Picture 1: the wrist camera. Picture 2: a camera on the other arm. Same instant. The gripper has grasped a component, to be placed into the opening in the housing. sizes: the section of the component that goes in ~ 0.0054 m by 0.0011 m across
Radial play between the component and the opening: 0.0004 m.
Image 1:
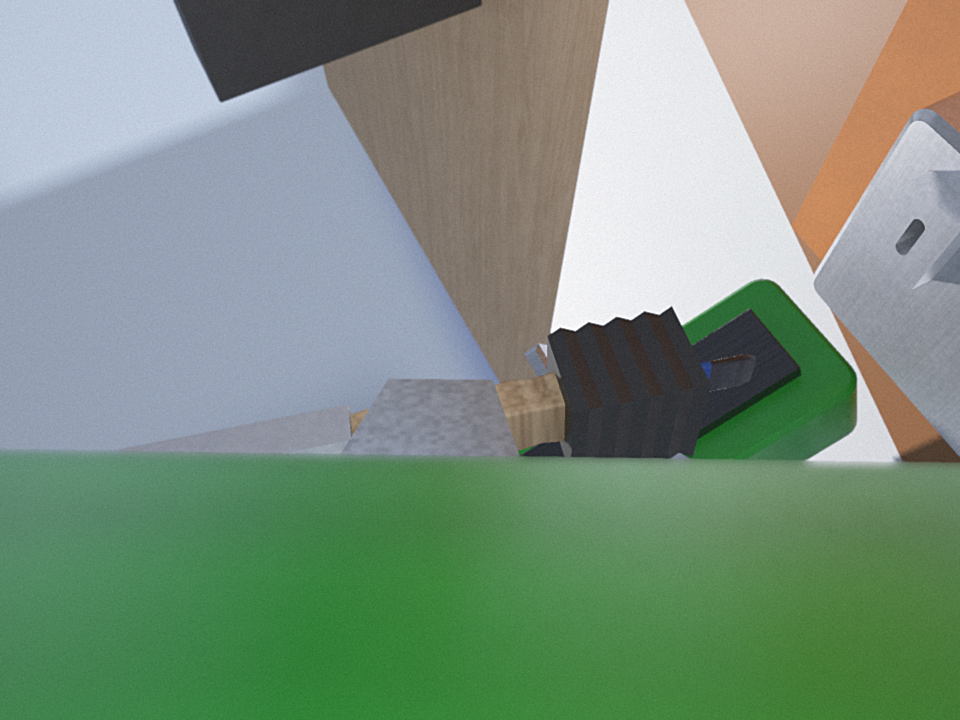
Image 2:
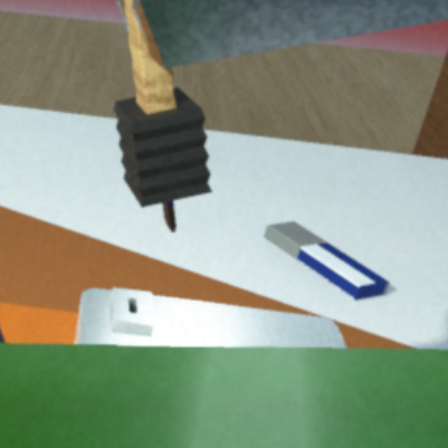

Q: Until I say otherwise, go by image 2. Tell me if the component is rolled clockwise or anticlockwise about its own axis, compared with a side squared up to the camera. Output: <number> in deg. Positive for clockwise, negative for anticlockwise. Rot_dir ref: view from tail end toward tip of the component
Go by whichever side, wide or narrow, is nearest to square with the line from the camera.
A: -13
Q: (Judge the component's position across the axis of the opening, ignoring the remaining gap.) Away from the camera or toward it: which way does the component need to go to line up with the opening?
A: away
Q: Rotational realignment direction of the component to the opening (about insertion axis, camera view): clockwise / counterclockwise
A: clockwise
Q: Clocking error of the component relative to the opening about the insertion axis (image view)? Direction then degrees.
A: CCW 12 deg
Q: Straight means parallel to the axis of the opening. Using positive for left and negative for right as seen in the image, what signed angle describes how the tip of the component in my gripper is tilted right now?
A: -16°
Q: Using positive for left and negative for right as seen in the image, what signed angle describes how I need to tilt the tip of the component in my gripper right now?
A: 16°
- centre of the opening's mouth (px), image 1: [909, 237]
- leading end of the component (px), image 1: [751, 368]
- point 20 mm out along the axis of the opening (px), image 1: [774, 305]
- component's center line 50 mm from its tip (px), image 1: [343, 449]
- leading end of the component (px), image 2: [170, 227]
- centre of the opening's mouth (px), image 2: [132, 305]
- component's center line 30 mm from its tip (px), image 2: [152, 71]
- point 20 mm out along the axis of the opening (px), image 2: [149, 219]
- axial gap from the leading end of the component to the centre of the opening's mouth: 23 mm
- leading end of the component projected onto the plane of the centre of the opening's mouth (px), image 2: [150, 329]
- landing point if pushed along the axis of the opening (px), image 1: [897, 292]
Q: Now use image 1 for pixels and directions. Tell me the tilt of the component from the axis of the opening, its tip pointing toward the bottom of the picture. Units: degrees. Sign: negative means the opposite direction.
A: +15
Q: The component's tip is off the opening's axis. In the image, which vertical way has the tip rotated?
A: Down
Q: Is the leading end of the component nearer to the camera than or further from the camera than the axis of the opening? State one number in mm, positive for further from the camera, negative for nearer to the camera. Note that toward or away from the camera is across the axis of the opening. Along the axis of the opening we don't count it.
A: +7
